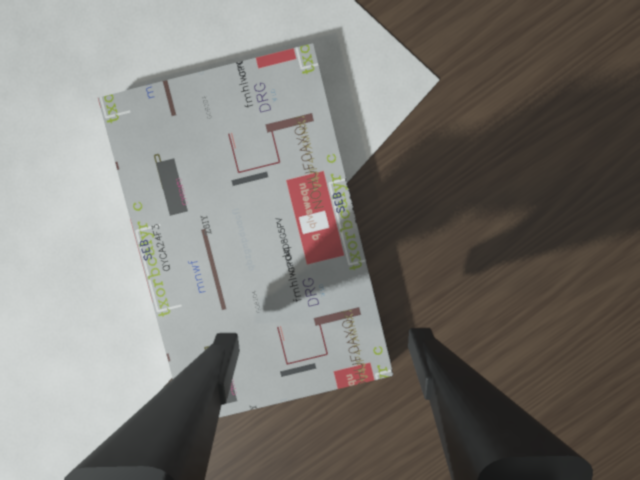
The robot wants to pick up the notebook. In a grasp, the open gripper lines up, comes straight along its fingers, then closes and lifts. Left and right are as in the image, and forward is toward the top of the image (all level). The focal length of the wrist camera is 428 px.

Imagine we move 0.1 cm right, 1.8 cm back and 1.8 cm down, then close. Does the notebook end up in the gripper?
No.

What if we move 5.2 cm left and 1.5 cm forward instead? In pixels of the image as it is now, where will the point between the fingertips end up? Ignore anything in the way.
(196, 304)

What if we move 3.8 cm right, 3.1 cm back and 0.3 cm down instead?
(412, 410)
